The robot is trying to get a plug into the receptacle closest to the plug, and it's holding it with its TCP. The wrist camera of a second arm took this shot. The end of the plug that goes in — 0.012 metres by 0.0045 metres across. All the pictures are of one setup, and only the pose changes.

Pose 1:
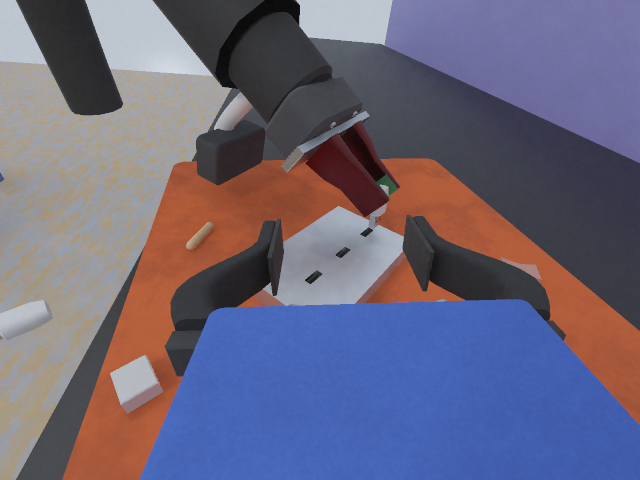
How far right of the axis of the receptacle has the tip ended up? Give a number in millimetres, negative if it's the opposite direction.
4.4

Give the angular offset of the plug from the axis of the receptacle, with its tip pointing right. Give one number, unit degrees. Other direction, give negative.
2

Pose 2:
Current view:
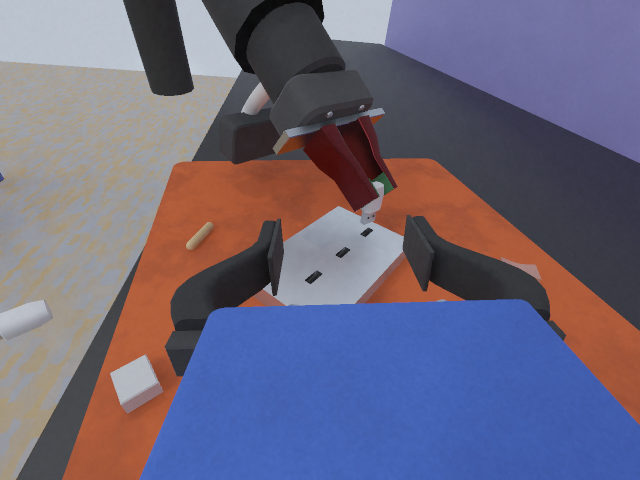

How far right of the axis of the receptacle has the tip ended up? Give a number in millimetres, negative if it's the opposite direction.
-1.4

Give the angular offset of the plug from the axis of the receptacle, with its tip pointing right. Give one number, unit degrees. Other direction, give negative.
0

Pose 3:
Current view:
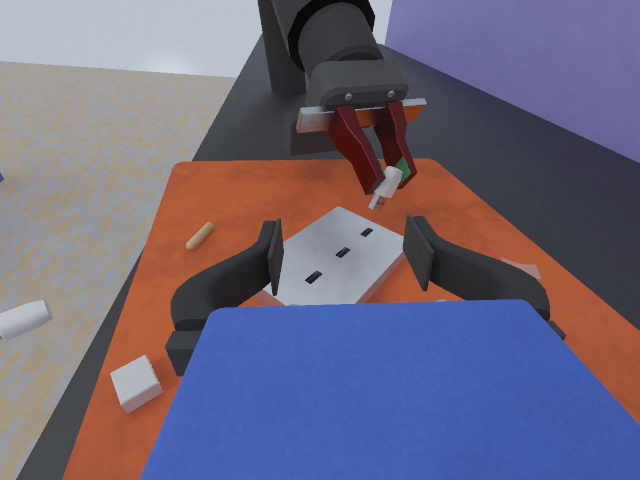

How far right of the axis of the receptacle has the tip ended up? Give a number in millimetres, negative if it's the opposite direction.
1.9

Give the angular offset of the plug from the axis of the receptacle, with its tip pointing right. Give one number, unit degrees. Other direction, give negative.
-14

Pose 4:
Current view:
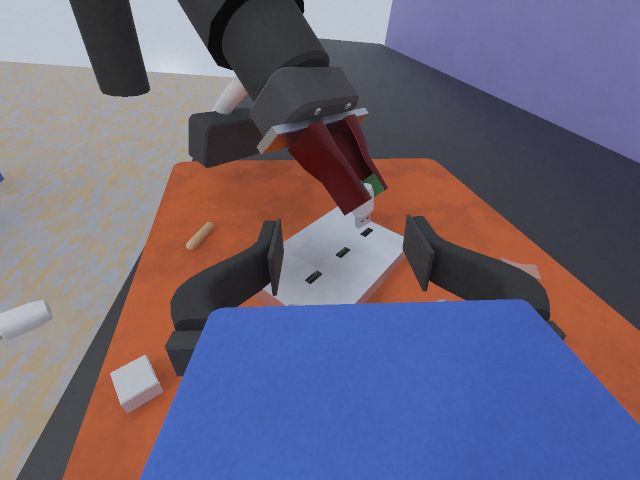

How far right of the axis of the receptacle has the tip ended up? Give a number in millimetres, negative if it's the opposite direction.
-4.4

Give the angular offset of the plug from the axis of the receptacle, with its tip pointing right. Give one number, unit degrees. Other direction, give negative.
8

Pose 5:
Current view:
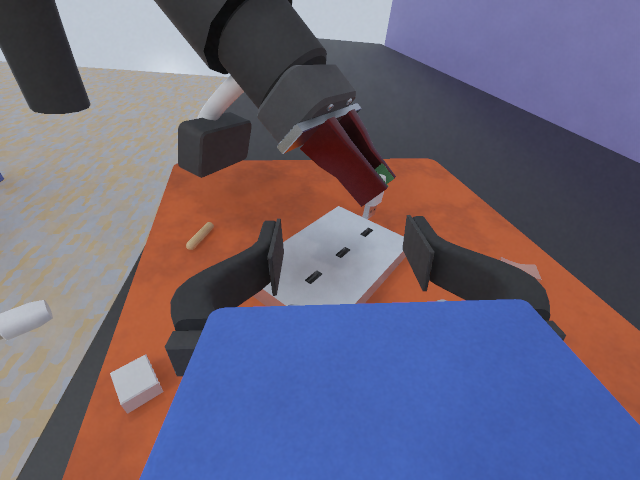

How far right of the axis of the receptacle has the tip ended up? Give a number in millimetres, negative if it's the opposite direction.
-1.4

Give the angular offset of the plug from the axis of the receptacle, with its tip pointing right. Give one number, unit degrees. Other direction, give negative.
-2

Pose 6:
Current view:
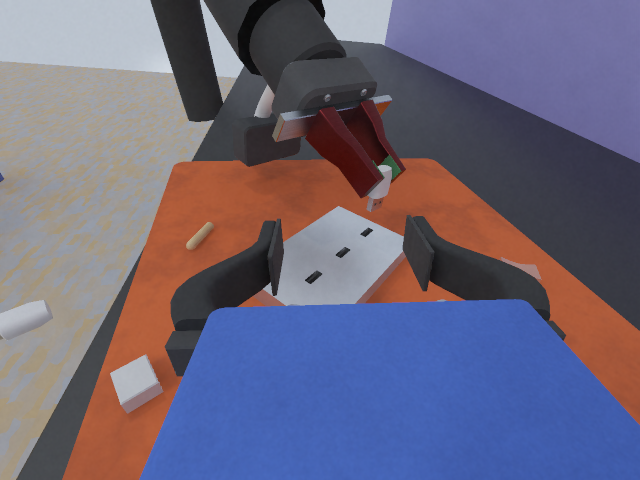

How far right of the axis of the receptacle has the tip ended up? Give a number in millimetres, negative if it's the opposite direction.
1.2

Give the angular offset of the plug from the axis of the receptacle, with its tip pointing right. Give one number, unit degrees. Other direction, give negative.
0
